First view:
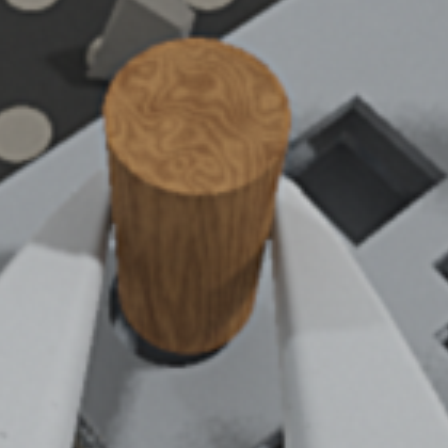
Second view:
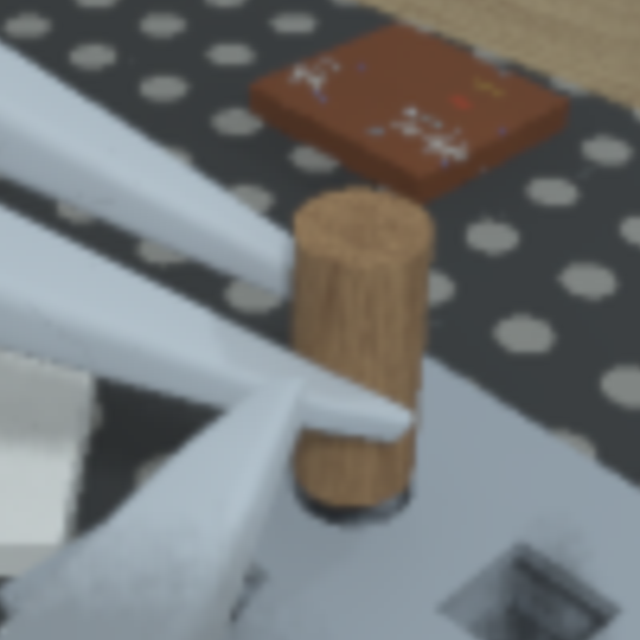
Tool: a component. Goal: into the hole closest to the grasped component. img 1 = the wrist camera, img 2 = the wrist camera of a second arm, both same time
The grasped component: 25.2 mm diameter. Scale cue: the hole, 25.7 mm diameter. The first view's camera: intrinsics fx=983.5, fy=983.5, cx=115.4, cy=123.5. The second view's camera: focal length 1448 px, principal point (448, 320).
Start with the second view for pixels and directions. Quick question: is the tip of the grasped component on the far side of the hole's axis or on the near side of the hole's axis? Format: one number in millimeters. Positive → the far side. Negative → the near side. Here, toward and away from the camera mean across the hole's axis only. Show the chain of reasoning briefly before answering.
The second view: tip at (353, 463), hole at (352, 483)
The first view: tip at (187, 287), hole at (174, 302)
Let g be the gap along the axis, d the offset away from the second view's camera, and s the offset to the right in the second view
s ≈ 0.0 mm
In the second view it looks 4.1 mm out along the axis: 0.72 g + 0.69 d = 4.1
In the first view it looks 2.2 mm across the axis (right is positive): -0.99 d + 0.1 s = 2.2
Solving: g = 7.8 mm, d = -2.2 mm
=> -2.2
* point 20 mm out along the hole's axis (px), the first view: (176, 257)
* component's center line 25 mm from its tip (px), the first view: (190, 225)
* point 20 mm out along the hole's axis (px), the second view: (355, 411)
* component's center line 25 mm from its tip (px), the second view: (357, 369)
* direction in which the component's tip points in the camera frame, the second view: [-0.07, 0.79, 0.60]
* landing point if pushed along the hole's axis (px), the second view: (352, 490)
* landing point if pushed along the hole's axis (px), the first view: (186, 304)
